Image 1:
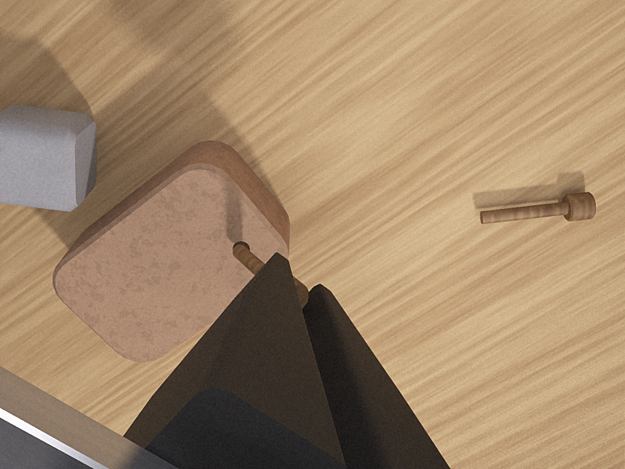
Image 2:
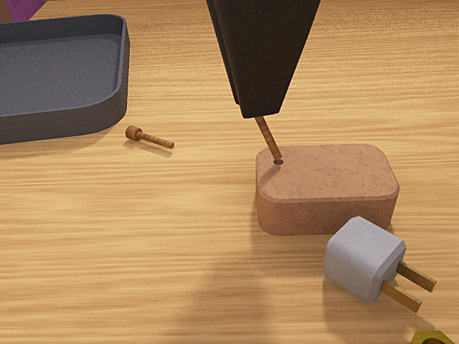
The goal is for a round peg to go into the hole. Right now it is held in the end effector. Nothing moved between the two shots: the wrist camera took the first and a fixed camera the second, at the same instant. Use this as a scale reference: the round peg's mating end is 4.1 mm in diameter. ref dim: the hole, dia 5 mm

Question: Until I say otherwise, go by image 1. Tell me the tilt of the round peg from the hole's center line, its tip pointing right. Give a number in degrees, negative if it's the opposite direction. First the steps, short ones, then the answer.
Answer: Tip at (239, 251)
10 mm back along its center line: (253, 264)
If it were straight, that would be at (236, 267)
The difference has a component of 16.5 px right
At about 3.71 px/mm, that's 16.5 / 3.71 = 4.4 mm
Its rear end leans asin(4.4 / 10) = 26° that way, so its tip points left
Answer: -26
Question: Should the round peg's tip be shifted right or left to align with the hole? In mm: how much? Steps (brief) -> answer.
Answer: Tip at (239, 251), hole at (241, 249)
Gap along the axis ≈ 3.2 mm
Pushed straight in, it lands at (240, 246)
Its miss has a component of 1.3 px left
Scale that way ≈ 3.48 px/mm
Offset = 1.3 / 3.48 = 0.4 mm
Answer: Right, 0.4 mm
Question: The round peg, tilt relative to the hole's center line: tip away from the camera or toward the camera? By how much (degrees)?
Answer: Away, 10°
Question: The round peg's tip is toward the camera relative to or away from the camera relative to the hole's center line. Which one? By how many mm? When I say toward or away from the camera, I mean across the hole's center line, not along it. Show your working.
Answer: Image 1: tip at (239, 251), hole at (241, 249)
Image 2: tip at (278, 157), hole at (278, 161)
Let g be the gap along the axis, d the offset away from image 1's camera, and s the offset to the right in image 1
s ≈ -0.4 mm
In image 1 it looks 0.8 mm out along the axis: 0.45 g + 0.89 d = 0.8
In image 2 it looks 2.1 mm out along the axis: 0.79 g + 0.45 d + 0.42 s = 2.1
Solving: g = 3.3 mm, d = -0.8 mm
Answer: Toward, 0.8 mm
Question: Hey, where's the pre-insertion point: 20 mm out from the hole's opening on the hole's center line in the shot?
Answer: (234, 282)
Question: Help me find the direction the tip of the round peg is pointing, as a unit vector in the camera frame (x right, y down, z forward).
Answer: [-0.47, -0.32, 0.82]
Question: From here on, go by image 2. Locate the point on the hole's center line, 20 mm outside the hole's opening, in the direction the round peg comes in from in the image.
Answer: (280, 128)
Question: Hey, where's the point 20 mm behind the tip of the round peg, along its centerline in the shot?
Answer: (261, 123)
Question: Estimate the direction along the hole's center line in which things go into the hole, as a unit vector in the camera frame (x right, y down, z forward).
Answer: [0.04, 0.77, 0.64]
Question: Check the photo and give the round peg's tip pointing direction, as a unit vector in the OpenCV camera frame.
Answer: [0.44, 0.82, 0.37]
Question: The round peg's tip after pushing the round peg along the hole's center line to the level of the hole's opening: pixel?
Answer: (278, 162)
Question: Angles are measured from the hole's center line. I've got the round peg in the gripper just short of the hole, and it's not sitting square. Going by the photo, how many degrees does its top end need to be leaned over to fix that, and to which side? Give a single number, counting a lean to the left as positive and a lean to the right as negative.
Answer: -26°
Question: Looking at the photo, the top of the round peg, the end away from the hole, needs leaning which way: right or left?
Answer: right
